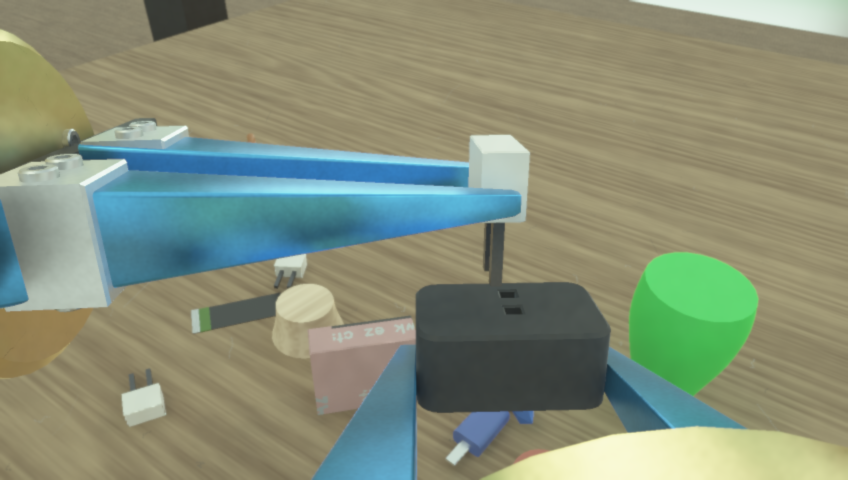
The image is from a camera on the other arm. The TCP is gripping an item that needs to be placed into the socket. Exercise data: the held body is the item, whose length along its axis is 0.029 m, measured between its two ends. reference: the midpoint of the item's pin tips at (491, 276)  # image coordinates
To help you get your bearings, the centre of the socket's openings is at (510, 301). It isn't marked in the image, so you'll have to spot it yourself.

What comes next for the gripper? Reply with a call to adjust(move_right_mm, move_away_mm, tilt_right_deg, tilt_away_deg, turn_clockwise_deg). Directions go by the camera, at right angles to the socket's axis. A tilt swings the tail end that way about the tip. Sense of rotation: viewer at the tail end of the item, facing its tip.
adjust(4.3, 0.6, -1, 0, 3)
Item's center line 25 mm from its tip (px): (497, 164)
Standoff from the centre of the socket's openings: 6 mm
